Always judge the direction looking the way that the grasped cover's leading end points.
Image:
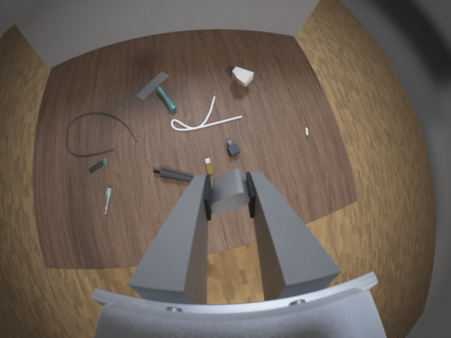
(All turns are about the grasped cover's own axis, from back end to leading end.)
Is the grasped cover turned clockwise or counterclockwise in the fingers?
counterclockwise
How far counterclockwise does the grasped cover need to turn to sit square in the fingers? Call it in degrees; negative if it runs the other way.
-24
